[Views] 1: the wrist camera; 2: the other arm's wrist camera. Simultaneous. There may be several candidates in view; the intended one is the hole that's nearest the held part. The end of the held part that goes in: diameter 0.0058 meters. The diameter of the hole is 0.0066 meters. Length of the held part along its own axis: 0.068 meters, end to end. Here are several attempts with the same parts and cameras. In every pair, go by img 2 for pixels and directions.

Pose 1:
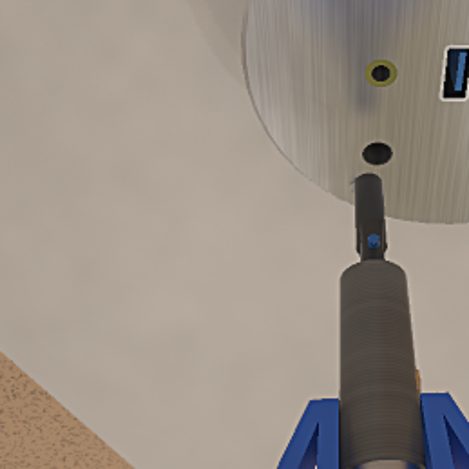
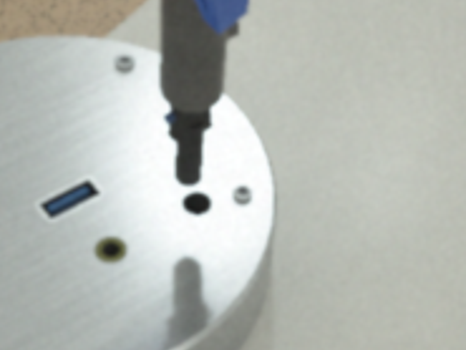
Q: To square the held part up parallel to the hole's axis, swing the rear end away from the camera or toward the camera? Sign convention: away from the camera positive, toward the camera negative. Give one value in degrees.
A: -2

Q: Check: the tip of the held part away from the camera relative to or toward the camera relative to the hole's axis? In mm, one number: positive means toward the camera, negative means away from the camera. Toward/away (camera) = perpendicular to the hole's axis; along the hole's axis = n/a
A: 4.4
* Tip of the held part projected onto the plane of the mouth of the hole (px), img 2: [188, 219]
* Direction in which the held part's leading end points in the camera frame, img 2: [-0.10, 0.52, 0.85]
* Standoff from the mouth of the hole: 14.0 mm

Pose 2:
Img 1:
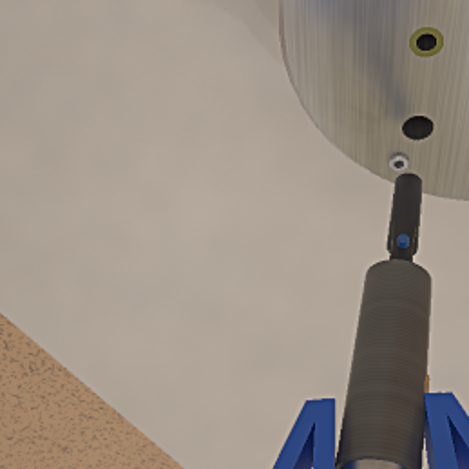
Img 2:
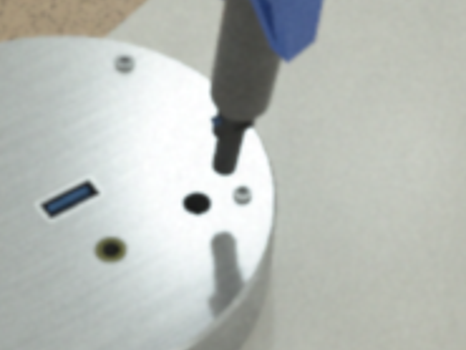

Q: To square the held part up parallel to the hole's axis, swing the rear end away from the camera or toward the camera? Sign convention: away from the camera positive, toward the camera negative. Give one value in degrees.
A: 7

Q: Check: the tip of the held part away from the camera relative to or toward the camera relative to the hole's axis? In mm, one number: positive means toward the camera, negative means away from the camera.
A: -0.8
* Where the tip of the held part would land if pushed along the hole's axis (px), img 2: [222, 201]
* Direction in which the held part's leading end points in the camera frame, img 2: [-0.17, 0.38, 0.91]
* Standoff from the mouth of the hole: 11.6 mm

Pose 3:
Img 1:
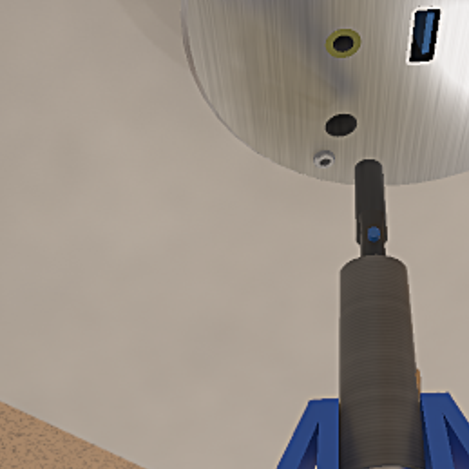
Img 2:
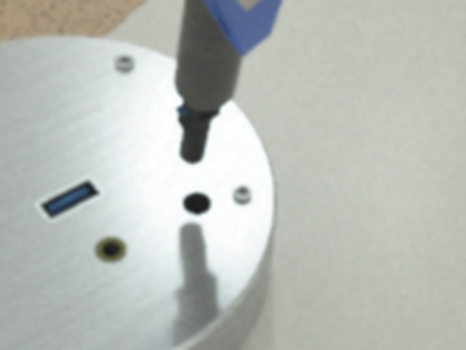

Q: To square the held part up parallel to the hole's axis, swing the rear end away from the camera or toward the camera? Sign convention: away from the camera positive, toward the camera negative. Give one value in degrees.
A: 9

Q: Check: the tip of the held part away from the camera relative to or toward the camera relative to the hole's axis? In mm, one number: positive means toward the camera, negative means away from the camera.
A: -3.4
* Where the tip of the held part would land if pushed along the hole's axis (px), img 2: [192, 190]
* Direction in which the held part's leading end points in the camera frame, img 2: [-0.17, 0.36, 0.92]
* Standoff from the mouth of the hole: 12.0 mm

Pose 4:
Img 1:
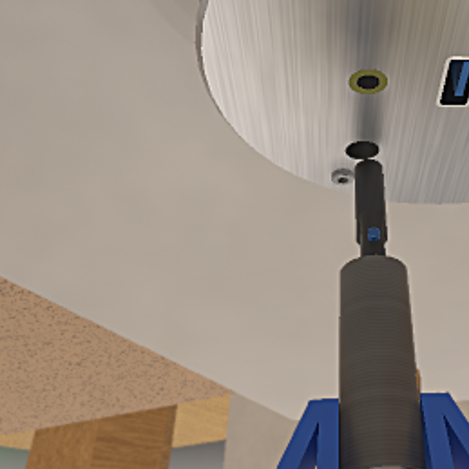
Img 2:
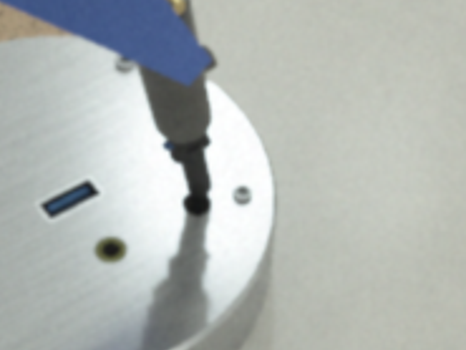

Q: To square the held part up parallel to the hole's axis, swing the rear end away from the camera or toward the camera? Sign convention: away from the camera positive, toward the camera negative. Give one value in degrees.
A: 6

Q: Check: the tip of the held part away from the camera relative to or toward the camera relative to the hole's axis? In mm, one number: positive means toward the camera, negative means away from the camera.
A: -1.9
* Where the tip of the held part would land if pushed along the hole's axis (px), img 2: [199, 196]
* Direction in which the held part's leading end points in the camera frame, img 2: [0.07, 0.40, 0.92]
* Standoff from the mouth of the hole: 3.2 mm
